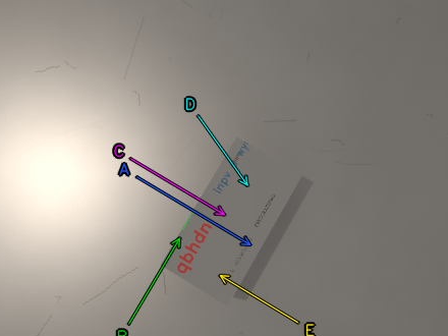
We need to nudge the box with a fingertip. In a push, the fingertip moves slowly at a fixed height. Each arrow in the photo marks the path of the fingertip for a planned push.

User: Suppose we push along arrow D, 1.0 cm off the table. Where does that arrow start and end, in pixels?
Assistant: From [198, 115] to [247, 185]

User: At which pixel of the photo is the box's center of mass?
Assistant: [231, 218]

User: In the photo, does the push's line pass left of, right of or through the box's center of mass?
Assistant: Right of it

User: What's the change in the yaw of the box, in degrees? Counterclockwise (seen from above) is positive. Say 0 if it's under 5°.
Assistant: -32
